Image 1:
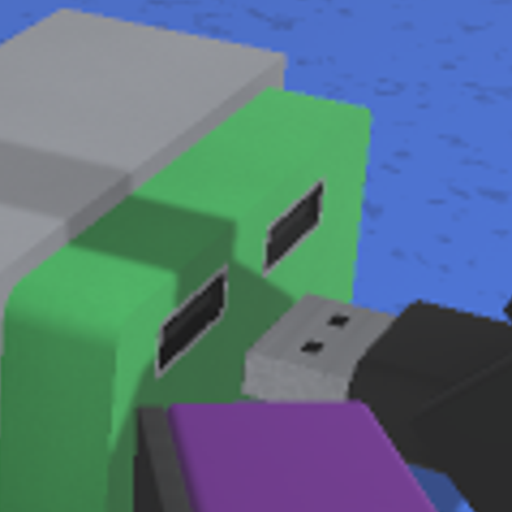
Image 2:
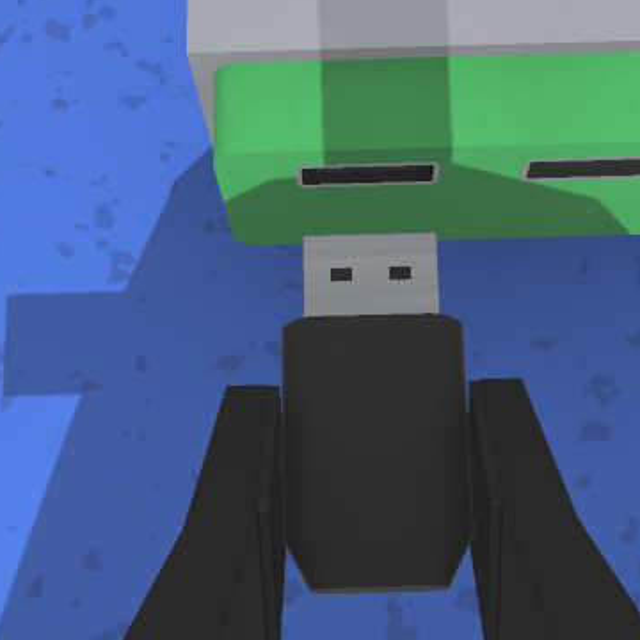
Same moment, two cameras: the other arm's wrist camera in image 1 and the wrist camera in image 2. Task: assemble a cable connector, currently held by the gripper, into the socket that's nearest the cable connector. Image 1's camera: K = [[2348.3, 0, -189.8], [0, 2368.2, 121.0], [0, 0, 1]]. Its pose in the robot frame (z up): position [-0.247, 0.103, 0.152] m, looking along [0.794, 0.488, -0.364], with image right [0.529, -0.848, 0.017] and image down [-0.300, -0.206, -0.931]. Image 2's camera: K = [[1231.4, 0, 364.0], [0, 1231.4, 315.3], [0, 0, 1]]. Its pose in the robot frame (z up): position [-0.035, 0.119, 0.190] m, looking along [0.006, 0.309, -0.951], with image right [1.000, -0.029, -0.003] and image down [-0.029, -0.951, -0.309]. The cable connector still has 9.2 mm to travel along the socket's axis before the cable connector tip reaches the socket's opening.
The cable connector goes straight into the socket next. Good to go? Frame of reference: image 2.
Yes. It's lined up and straight, so push it straight in.
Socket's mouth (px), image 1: [192, 319]
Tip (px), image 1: [273, 341]
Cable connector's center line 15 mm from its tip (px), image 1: [413, 379]
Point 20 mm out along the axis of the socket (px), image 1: [373, 368]
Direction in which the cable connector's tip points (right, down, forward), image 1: [-0.85, -0.21, 0.49]
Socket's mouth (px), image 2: [367, 174]
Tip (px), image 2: [369, 240]
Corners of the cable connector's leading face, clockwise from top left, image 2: [303, 234], [435, 231], [433, 245], [304, 248]
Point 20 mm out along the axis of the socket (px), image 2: [372, 320]
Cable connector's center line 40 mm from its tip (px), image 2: [378, 554]
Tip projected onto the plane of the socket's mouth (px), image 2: [367, 174]
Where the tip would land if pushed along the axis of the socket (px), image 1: [192, 319]
